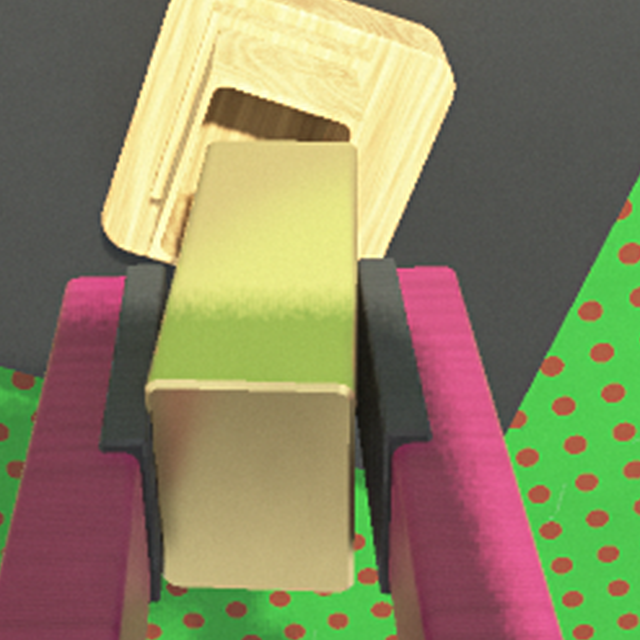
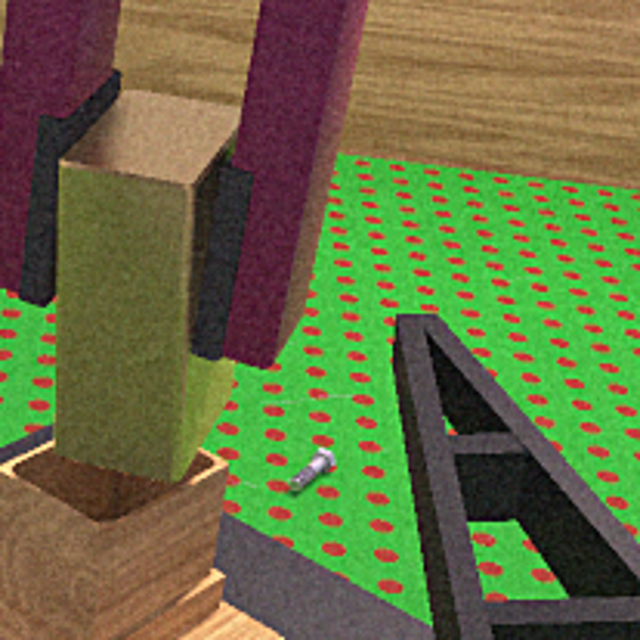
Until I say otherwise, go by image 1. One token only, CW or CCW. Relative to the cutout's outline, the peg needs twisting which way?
CW
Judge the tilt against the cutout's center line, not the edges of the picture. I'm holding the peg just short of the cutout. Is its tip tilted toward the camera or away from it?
Toward the camera.
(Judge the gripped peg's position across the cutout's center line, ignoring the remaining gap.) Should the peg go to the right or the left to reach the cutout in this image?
The left
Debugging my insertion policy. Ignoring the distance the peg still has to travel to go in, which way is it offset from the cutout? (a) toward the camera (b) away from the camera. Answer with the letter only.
b
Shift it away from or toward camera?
Toward
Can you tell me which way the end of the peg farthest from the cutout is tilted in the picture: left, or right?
Left
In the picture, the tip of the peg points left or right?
right
